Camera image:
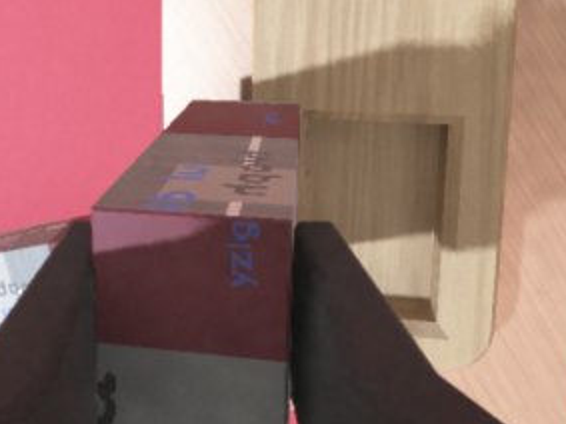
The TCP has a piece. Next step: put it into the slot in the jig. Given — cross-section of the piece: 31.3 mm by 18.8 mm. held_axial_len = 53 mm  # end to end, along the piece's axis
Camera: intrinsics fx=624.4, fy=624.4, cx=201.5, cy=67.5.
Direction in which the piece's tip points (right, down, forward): [0.17, -0.15, 0.97]
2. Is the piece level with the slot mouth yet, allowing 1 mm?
Yes
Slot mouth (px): [373, 225]
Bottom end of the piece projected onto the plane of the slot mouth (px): [245, 186]
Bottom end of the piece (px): [245, 186]
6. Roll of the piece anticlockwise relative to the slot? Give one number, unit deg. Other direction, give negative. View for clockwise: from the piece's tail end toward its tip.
0
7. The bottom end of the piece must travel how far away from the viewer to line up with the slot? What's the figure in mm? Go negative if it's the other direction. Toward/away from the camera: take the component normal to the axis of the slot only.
+5.6
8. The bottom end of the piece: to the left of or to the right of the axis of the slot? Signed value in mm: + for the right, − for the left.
-22.4
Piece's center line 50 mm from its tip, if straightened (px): [190, 353]
